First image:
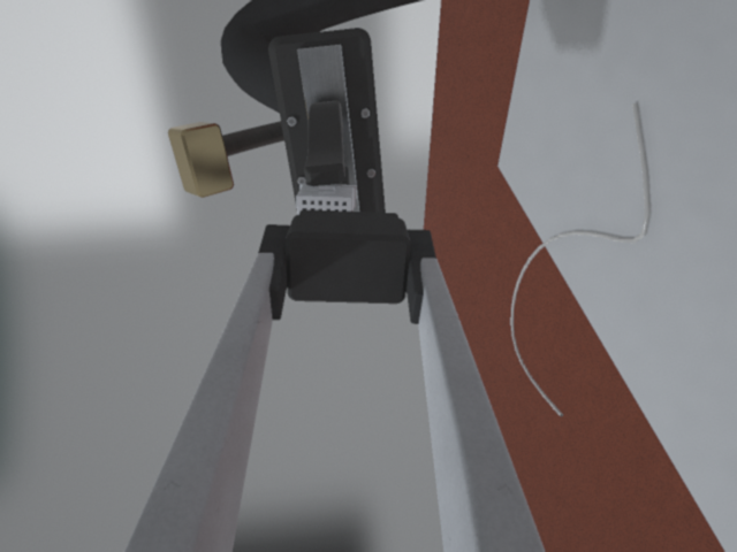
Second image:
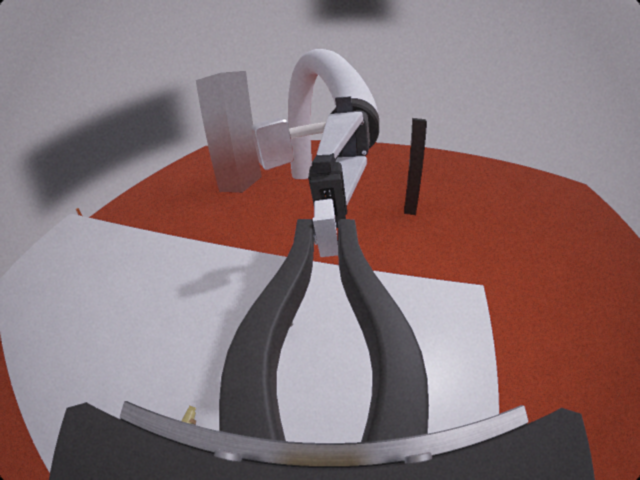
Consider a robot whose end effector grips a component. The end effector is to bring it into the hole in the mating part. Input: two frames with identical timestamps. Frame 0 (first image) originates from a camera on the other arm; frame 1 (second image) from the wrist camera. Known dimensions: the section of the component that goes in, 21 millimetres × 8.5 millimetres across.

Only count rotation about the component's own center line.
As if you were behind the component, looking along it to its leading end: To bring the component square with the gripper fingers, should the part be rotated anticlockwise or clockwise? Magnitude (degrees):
clockwise, 7 degrees

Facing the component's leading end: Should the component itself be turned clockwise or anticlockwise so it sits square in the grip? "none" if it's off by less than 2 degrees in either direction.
anticlockwise

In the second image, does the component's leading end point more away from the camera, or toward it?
away
